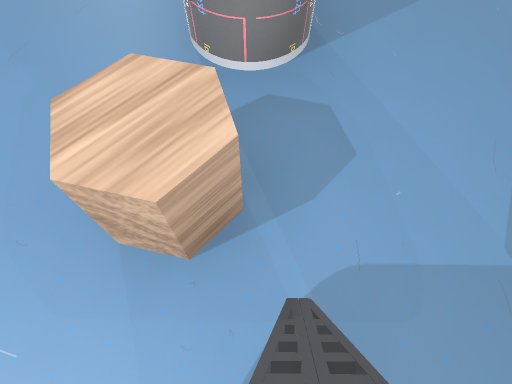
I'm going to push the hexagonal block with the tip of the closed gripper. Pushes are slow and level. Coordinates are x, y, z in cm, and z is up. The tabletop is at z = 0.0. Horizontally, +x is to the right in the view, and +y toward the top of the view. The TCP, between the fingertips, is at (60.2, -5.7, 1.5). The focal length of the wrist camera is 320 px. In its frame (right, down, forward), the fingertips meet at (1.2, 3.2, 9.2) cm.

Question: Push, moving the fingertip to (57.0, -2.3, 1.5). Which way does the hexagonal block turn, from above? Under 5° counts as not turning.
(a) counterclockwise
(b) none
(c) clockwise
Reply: b

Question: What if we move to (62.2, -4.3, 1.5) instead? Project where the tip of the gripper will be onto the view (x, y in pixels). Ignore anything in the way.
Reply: (359, 258)
